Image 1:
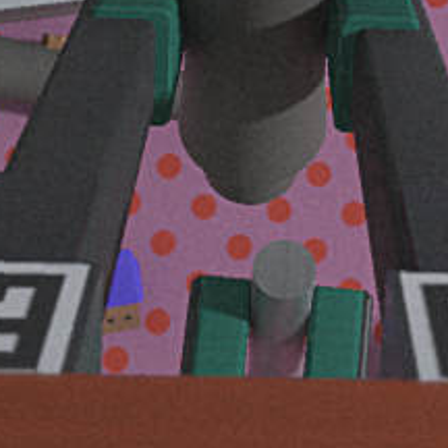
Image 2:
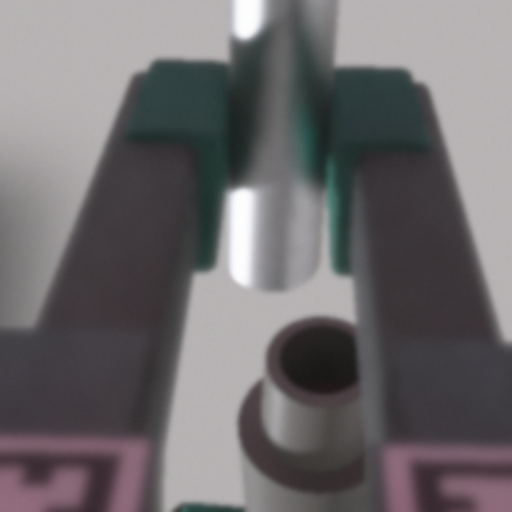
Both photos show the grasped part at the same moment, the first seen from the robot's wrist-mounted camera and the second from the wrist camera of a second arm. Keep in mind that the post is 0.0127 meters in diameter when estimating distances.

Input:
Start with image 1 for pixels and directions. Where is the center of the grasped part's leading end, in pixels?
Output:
(251, 161)

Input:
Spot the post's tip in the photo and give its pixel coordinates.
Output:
(284, 268)

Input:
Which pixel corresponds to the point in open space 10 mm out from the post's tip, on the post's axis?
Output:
(286, 246)

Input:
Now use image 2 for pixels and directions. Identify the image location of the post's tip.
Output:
(274, 256)

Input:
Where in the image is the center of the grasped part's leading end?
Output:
(323, 359)

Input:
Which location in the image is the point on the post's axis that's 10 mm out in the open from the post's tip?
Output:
(272, 304)

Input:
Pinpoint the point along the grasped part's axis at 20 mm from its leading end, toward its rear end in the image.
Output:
(316, 441)

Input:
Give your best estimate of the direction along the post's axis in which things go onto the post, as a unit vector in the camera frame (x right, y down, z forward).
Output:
[0.07, -0.77, -0.63]

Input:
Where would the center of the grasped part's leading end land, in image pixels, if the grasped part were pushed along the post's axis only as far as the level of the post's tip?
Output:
(333, 223)

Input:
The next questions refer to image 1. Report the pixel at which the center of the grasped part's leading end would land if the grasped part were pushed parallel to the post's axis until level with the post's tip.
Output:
(247, 236)

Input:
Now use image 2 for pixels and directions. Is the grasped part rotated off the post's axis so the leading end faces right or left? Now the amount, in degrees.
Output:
0°

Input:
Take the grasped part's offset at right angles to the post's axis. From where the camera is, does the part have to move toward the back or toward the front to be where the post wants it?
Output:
front

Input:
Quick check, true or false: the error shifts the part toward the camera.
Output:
False
